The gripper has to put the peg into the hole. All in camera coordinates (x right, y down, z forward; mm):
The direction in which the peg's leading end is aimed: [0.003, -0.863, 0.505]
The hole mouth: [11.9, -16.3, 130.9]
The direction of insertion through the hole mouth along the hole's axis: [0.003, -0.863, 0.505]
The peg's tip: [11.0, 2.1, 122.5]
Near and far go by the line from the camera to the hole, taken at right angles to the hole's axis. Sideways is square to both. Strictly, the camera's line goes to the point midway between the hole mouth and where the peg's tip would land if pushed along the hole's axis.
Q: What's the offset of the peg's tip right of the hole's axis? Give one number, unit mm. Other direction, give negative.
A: -1.0

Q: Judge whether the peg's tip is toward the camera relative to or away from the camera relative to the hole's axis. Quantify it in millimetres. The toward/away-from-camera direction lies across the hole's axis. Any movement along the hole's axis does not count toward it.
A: Away, 1.9 mm

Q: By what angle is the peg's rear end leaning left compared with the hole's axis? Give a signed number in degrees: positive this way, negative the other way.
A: 0
